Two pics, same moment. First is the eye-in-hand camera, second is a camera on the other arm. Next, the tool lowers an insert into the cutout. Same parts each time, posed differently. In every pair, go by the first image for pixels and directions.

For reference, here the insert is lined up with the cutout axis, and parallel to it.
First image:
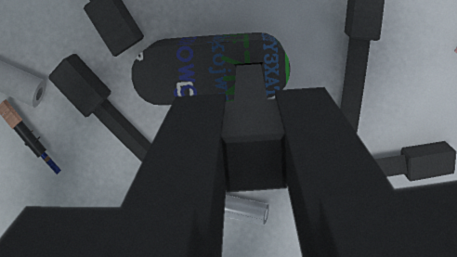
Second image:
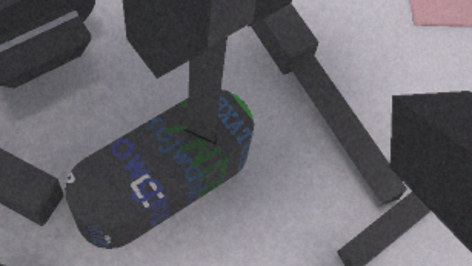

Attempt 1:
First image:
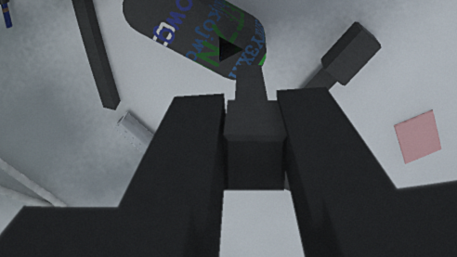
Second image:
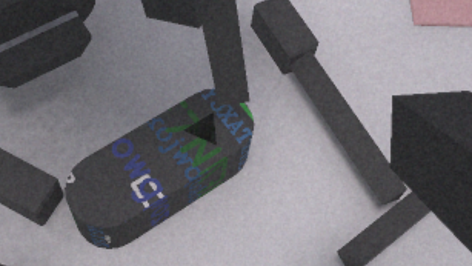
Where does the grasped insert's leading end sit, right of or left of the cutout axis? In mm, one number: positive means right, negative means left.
9.7
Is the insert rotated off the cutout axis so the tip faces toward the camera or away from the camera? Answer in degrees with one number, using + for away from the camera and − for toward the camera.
12
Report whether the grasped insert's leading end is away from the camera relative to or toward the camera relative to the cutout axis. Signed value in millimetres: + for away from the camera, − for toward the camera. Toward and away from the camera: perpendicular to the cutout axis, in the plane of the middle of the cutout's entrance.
4.8
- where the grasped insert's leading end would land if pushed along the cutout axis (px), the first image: [248, 61]

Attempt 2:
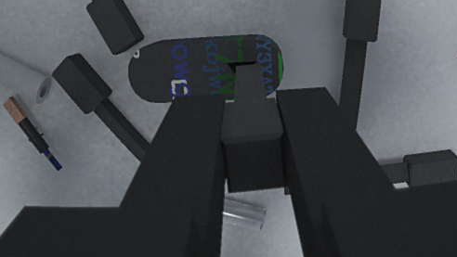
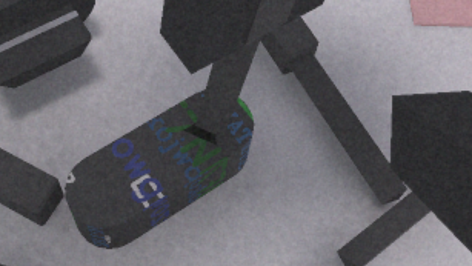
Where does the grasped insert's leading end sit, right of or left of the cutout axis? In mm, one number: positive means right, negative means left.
2.9
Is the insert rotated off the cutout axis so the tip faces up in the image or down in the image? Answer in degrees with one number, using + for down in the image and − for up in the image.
-3
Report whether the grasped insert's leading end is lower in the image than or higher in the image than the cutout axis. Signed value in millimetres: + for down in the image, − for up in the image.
0.4
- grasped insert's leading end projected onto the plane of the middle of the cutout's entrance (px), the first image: [249, 71]

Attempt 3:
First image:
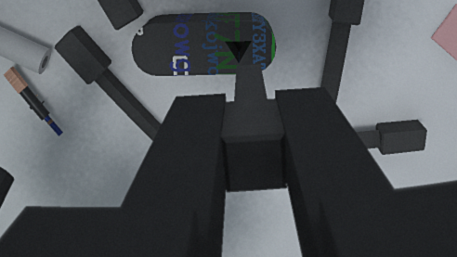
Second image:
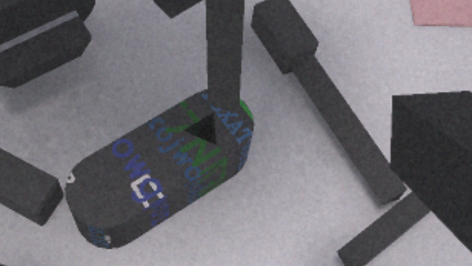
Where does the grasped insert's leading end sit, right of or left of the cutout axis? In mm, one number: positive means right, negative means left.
4.2
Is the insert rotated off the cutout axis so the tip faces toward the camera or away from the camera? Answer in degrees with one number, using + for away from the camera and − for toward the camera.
5
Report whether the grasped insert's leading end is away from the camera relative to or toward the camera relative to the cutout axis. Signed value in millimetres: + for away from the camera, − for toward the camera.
4.3
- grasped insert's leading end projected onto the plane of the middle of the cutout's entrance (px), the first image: [248, 57]

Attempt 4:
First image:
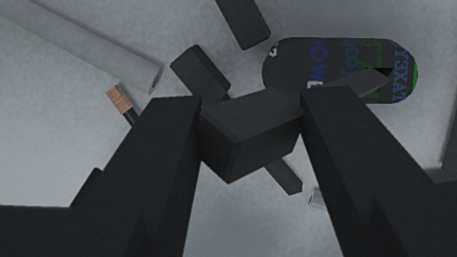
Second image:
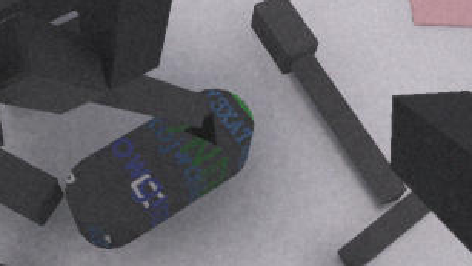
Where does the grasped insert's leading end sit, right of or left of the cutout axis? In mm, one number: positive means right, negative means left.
-2.2
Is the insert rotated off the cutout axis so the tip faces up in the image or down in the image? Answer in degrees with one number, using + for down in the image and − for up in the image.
0
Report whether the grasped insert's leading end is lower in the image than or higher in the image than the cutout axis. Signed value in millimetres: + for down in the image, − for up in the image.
-1.4
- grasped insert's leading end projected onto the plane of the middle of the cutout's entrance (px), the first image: [374, 72]

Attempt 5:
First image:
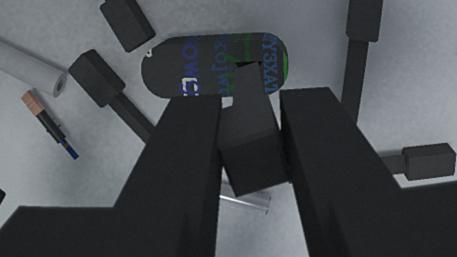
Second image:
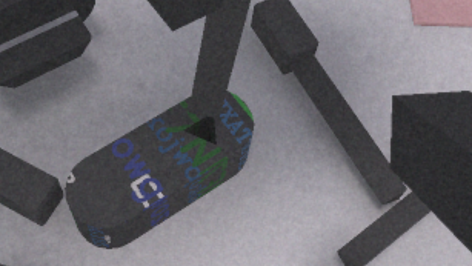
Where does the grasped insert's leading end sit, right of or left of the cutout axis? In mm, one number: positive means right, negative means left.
0.8
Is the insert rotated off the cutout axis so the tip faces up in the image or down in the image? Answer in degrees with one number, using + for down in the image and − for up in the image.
1
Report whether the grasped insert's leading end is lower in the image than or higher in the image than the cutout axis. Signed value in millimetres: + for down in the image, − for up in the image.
-1.7
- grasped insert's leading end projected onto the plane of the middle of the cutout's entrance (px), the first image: [250, 65]
